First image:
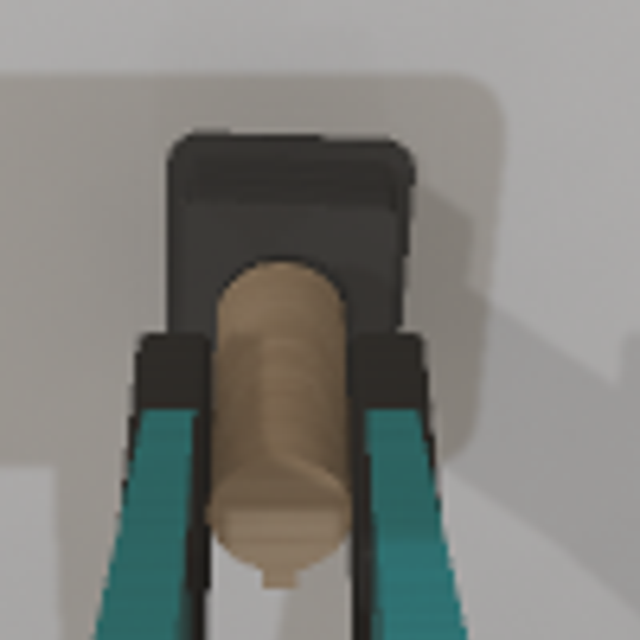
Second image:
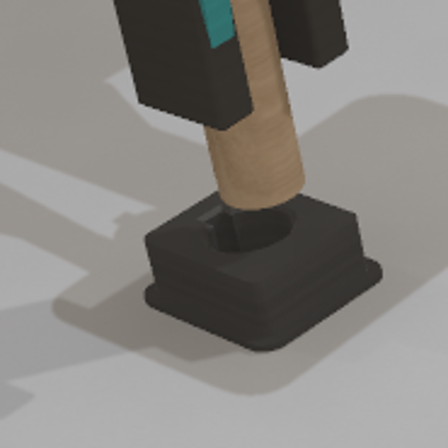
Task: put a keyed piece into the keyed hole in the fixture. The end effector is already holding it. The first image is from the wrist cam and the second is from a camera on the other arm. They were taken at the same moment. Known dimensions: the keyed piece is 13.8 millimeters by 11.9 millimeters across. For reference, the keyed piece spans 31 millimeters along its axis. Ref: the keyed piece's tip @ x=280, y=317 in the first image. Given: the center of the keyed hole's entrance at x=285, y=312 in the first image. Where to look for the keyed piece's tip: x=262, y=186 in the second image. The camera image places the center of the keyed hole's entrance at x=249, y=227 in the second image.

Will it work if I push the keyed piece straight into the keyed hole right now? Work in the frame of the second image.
Not yet. Turn the keyed piece 2 degrees clockwise, as seen from its tail end. Move the keyed piece 3.0 mm left and 3.1 mm to the far side. Then slide it straight in.
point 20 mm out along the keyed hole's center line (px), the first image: x=283, y=434
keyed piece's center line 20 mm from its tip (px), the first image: x=280, y=441
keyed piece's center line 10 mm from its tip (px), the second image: x=248, y=122
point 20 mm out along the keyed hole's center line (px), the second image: x=219, y=100
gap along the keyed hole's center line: 7.5 mm
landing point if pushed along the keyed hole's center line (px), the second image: x=273, y=233
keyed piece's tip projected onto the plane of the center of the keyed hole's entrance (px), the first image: x=281, y=275
